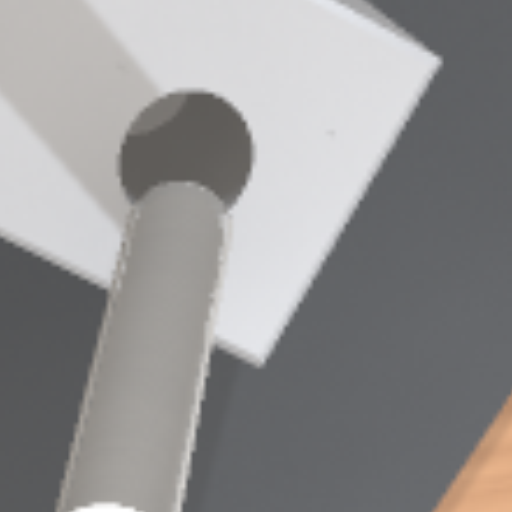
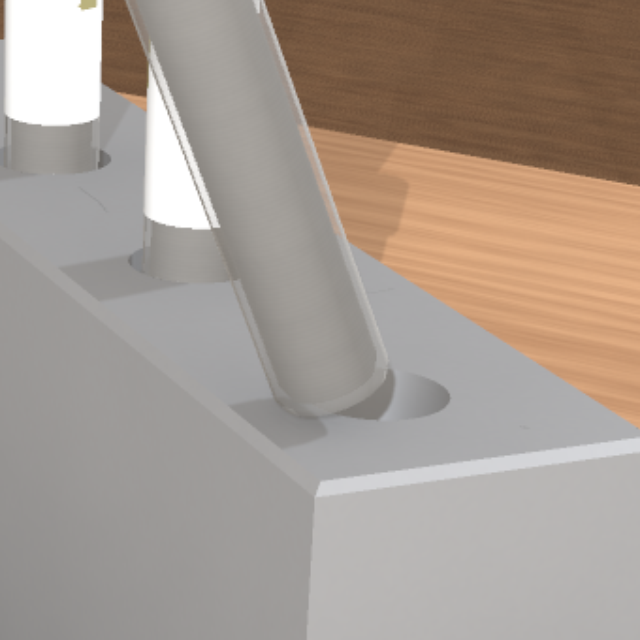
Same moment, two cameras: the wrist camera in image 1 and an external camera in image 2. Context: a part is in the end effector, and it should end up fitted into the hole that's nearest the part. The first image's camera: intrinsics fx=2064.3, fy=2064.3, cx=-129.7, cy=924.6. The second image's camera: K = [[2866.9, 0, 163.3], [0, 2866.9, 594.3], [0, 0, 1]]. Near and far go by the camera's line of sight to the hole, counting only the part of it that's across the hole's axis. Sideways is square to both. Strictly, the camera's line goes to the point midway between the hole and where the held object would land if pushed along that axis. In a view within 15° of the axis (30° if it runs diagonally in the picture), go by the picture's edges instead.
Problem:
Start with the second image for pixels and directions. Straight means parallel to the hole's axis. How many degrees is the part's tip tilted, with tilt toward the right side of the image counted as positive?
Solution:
20.8°
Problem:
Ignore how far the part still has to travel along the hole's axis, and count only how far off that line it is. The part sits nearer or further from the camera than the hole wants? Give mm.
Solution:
Nearer, 3.9 mm.
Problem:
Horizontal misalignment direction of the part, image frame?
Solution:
left
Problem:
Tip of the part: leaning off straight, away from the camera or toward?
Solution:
Away
